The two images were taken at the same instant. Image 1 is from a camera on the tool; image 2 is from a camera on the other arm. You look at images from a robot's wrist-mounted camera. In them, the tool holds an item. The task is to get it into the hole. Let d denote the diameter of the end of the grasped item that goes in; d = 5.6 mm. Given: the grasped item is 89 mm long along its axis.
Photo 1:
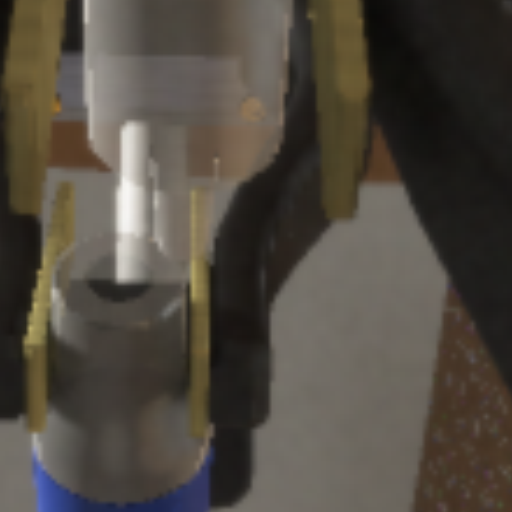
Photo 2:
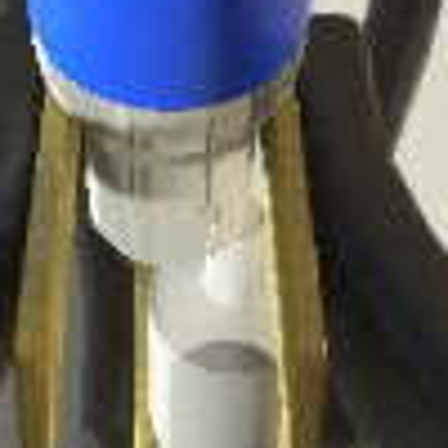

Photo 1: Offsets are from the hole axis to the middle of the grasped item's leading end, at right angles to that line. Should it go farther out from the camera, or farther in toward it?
Farther out from the camera, 4 mm.

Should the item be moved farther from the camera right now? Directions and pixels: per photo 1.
Yes

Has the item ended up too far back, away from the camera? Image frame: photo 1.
No

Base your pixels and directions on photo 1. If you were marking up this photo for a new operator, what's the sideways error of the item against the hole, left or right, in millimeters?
Right, 6 mm

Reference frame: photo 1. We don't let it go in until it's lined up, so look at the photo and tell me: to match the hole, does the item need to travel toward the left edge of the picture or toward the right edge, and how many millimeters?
Toward the left edge, 6 mm

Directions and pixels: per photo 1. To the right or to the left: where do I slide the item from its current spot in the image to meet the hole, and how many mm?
To the left, 6 mm
